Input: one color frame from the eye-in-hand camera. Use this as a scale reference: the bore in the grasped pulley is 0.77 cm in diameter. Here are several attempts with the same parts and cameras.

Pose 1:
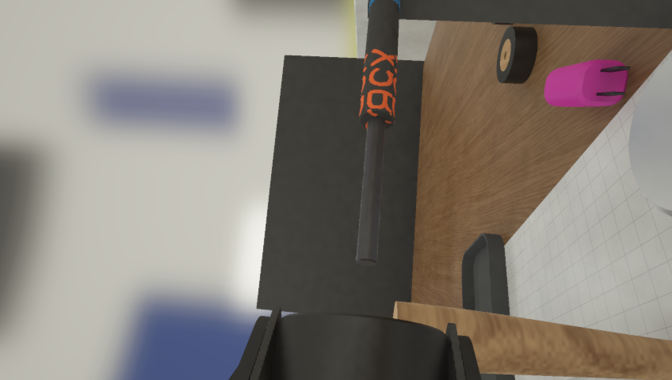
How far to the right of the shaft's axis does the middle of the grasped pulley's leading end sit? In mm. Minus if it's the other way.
0.0
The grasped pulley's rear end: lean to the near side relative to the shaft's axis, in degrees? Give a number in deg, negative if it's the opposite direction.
0
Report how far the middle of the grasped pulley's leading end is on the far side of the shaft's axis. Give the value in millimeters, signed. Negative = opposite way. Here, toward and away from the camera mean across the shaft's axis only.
0.0
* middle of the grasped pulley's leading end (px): [361, 328]
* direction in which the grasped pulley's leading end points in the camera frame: [0.10, -0.89, 0.45]

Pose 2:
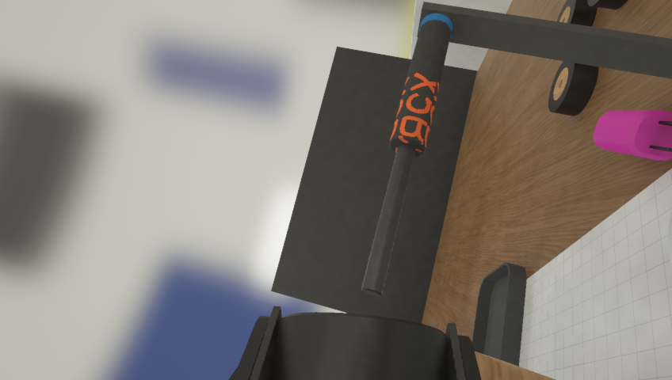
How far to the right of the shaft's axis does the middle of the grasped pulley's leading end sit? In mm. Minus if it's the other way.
-0.2
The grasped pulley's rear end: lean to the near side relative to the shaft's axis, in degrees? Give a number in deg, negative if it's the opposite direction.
+1
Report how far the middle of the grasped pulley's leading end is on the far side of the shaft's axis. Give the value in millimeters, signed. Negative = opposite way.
-3.7
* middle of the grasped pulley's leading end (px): [361, 328]
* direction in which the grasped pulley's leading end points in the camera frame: [0.10, -0.89, 0.45]

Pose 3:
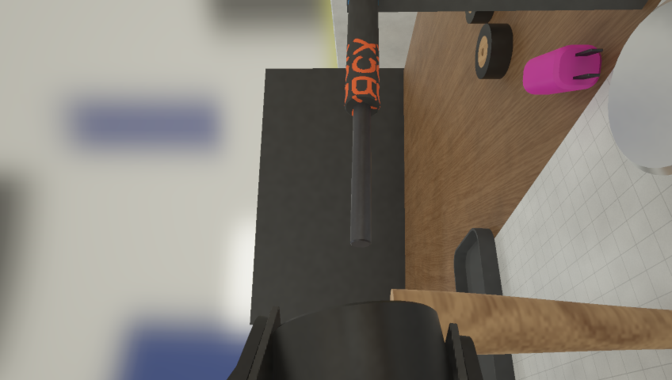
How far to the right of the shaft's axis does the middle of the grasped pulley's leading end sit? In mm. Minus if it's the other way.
-1.4
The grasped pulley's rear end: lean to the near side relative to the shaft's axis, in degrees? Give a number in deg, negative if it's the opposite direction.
+4
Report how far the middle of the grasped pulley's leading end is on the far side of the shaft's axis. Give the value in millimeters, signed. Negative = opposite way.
+4.2
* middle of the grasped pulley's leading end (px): [355, 326]
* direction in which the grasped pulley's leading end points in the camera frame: [-0.11, -0.83, 0.54]

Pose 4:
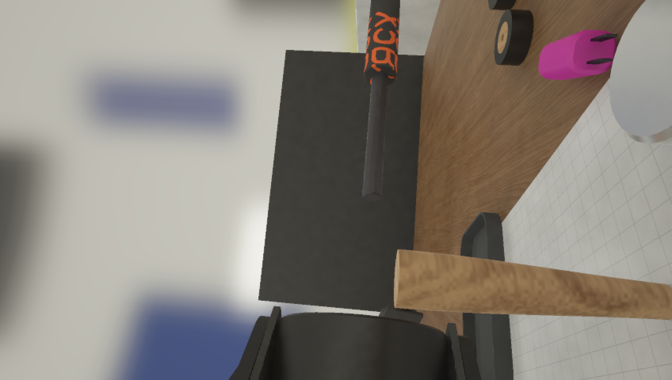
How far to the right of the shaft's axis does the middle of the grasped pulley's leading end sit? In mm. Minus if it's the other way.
-0.2
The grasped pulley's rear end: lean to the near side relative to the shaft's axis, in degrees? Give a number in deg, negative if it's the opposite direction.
0
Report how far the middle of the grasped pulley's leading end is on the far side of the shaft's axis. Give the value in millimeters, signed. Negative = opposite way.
-1.8
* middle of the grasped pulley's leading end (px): [361, 328]
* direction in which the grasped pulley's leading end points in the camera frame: [0.10, -0.89, 0.45]
